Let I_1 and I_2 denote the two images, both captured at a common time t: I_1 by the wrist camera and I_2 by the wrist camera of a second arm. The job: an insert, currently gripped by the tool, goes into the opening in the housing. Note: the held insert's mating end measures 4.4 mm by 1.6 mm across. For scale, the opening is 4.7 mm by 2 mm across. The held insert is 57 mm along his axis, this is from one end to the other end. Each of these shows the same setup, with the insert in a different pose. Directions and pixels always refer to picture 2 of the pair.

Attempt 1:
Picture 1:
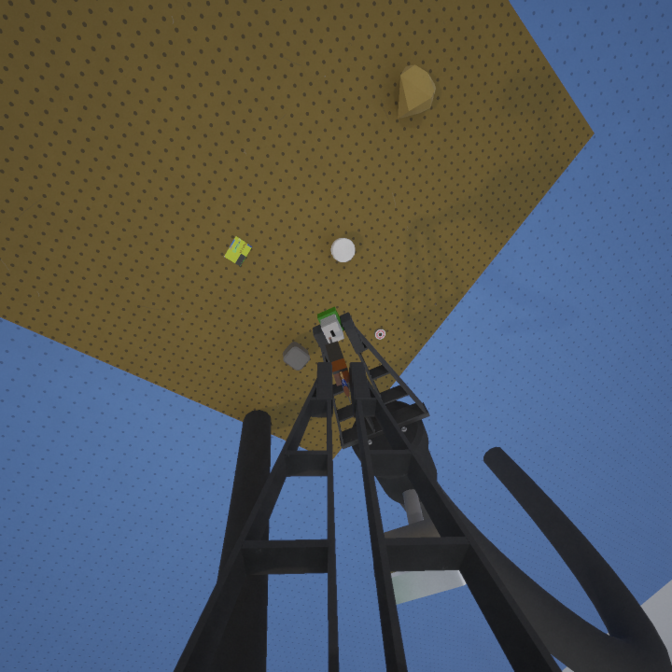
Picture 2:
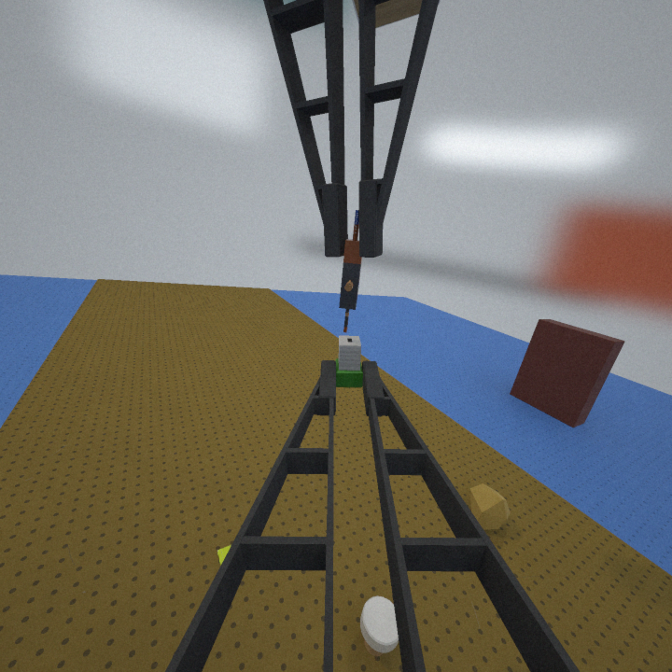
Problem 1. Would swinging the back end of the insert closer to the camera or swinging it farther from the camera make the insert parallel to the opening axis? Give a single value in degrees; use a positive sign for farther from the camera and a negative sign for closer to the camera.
0
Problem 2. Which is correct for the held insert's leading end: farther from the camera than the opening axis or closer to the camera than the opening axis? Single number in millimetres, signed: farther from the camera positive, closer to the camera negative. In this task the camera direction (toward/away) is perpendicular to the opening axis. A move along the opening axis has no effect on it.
-1.2
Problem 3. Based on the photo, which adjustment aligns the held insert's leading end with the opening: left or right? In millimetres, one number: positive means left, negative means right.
-2.4
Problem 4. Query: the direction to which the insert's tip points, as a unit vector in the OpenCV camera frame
[-0.09, 0.93, 0.36]
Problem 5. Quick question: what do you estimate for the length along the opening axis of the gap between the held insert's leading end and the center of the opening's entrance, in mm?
5.3 mm

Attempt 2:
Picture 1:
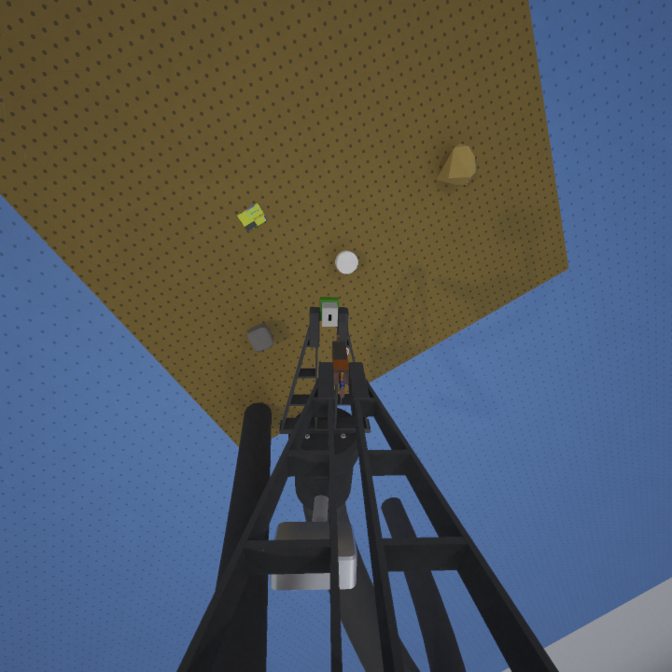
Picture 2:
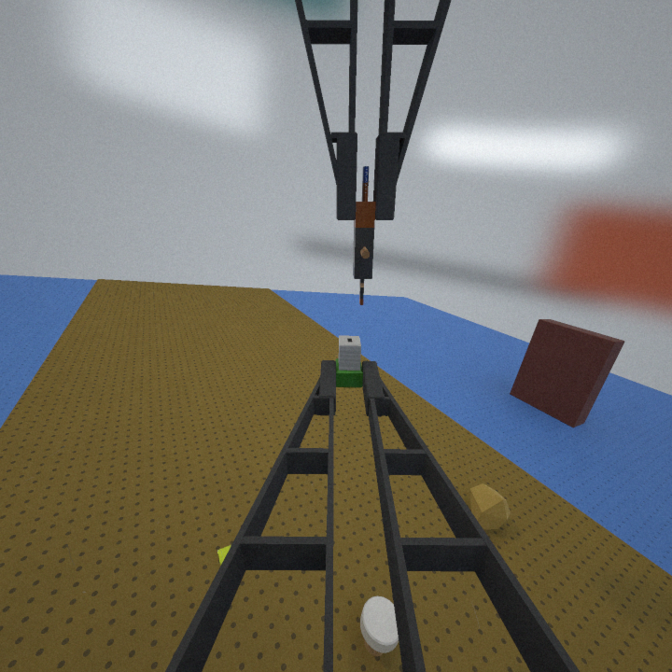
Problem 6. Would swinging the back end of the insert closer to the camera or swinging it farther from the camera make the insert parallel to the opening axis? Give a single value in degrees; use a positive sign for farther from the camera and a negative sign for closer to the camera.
4
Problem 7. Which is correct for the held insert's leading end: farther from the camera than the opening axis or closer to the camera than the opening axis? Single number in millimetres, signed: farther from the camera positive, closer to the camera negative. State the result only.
-5.5
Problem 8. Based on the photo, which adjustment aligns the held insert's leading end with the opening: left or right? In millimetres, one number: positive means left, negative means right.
4.9
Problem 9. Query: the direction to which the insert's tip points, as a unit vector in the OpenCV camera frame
[0.00, 0.91, 0.41]
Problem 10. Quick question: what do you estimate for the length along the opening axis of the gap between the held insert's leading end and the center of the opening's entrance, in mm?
21.2 mm

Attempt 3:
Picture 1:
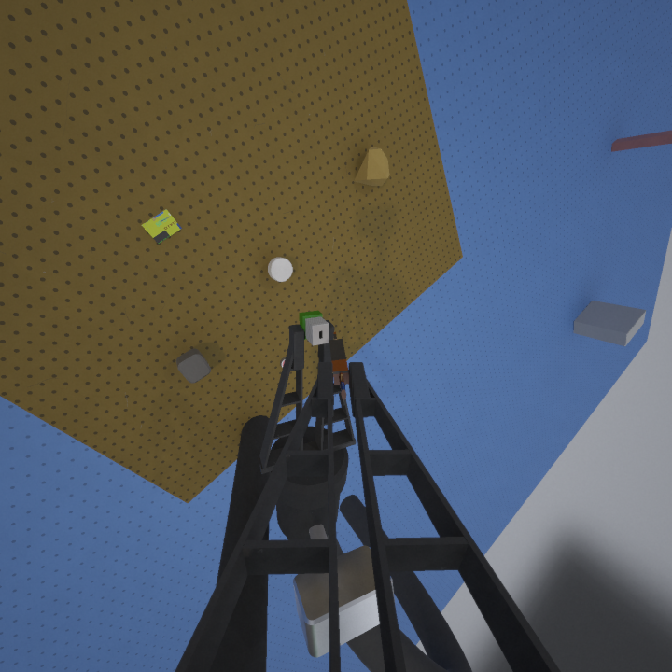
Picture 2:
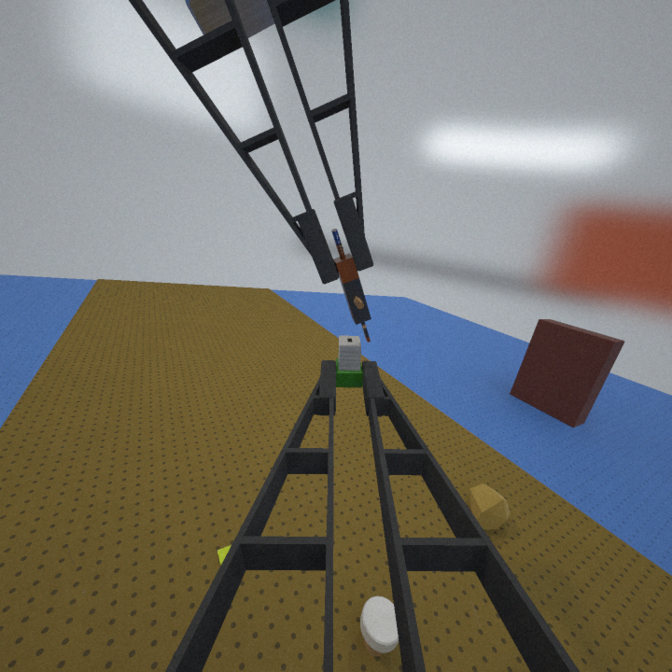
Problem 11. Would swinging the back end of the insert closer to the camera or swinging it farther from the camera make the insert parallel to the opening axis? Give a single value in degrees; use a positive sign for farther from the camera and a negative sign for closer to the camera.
10
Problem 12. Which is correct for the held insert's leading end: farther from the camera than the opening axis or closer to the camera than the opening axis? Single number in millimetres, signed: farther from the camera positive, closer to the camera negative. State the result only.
-0.4
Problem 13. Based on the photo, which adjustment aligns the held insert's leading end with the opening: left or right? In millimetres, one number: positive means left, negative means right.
9.6
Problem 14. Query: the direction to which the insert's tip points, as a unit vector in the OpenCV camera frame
[0.30, 0.84, 0.45]
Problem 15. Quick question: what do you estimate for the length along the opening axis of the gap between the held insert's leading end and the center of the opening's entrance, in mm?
0.6 mm

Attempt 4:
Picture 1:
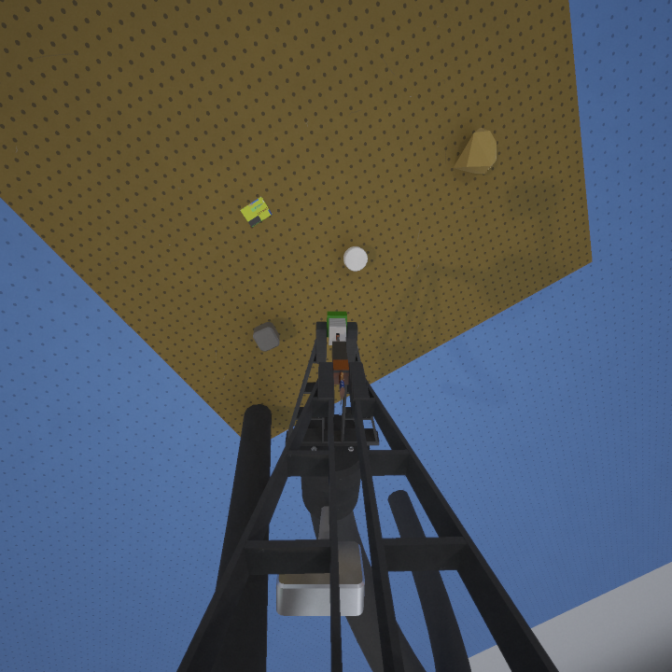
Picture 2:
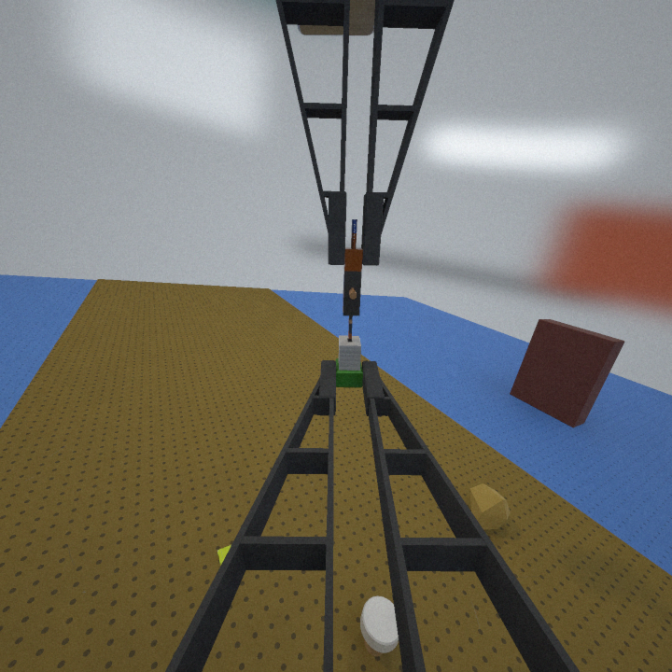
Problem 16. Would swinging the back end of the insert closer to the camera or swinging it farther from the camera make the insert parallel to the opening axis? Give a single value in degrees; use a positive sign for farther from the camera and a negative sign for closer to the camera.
0
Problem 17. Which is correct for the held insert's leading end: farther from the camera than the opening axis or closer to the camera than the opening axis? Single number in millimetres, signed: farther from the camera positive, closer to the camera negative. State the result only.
0.0
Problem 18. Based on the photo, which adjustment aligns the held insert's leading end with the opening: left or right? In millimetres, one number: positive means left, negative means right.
0.0
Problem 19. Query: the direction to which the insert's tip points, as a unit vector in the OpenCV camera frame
[-0.02, 0.94, 0.35]
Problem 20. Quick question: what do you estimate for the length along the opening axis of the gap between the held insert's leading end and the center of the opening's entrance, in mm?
1.5 mm
